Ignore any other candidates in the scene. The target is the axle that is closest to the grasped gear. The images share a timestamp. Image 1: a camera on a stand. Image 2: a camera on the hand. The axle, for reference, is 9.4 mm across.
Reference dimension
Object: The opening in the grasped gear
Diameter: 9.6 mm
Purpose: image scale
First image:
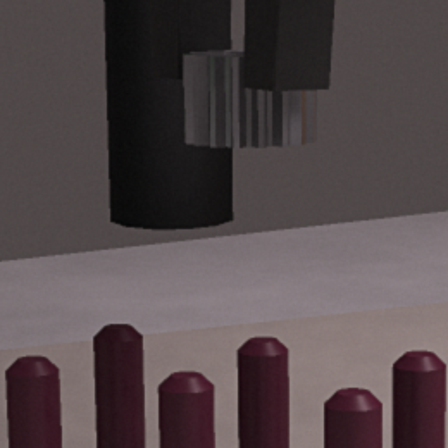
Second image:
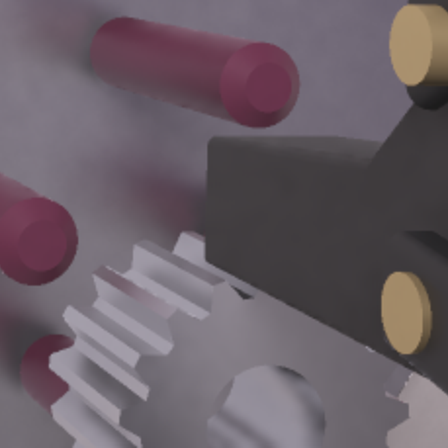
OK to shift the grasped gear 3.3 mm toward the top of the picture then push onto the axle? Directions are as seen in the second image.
Yes. It's already straight, so go ahead.
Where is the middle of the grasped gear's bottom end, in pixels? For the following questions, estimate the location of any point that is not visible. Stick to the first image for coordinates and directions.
(250, 141)
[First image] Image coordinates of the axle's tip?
(262, 339)
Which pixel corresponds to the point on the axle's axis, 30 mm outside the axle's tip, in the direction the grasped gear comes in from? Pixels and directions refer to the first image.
(261, 172)
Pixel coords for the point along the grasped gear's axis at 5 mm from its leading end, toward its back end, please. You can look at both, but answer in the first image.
(250, 112)
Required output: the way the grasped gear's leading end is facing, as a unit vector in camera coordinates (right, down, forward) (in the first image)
[0.01, 0.97, 0.25]
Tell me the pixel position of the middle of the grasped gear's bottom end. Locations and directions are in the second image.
(182, 371)
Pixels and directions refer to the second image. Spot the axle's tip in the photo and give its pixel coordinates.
(42, 245)
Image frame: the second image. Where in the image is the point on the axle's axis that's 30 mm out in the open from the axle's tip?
(156, 316)
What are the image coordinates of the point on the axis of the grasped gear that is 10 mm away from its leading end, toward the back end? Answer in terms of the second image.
(235, 407)
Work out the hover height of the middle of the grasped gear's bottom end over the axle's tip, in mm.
35.3 mm
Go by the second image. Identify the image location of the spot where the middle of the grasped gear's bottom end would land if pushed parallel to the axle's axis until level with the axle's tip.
(42, 277)
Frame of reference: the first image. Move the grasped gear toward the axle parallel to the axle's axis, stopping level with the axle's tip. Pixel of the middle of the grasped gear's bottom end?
(252, 336)
